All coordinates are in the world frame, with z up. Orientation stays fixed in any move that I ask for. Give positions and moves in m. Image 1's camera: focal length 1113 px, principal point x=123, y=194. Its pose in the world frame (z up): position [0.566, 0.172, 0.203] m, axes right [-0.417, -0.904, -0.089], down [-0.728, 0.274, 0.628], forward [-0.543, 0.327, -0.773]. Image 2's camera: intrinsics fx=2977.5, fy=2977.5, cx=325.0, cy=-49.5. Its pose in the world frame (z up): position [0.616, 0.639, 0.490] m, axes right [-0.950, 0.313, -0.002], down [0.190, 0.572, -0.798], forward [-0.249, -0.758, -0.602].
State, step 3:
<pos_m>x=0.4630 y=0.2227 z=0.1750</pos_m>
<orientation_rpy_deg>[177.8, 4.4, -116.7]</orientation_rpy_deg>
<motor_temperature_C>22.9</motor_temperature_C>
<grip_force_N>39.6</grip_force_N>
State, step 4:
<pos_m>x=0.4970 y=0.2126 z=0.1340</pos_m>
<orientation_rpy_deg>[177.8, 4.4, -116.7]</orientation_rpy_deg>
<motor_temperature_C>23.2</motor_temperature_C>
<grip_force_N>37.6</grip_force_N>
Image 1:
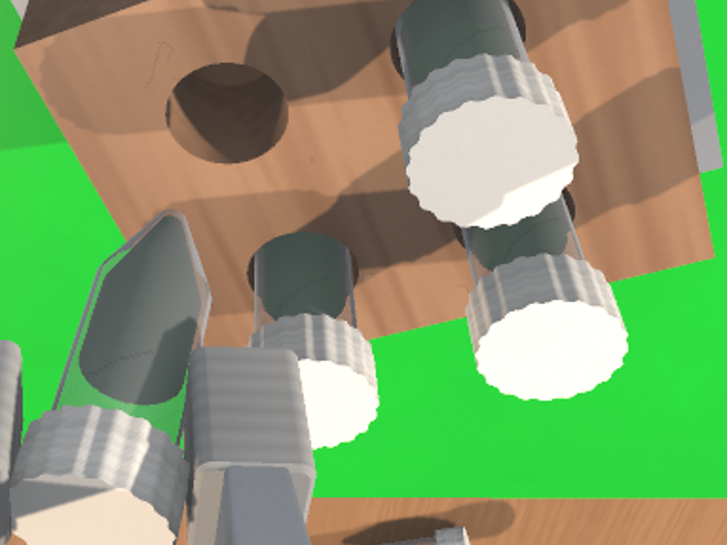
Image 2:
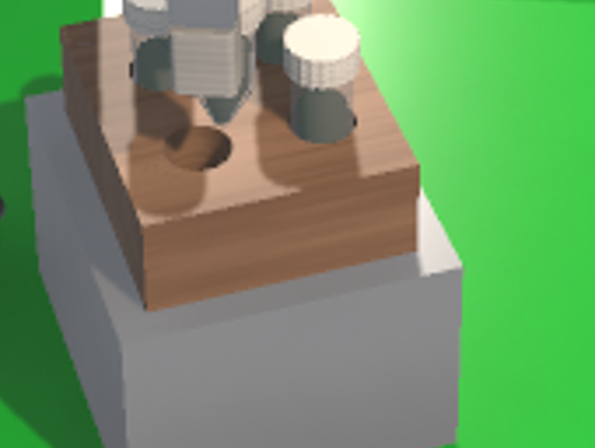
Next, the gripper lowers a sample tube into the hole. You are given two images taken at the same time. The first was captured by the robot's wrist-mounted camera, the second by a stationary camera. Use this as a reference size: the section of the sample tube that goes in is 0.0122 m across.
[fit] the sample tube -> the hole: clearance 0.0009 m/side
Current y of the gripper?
0.2126
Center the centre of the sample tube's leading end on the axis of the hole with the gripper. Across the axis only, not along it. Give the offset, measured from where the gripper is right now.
x=0.0031 y=-0.0073 z=0.0000
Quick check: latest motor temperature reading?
23.2 C
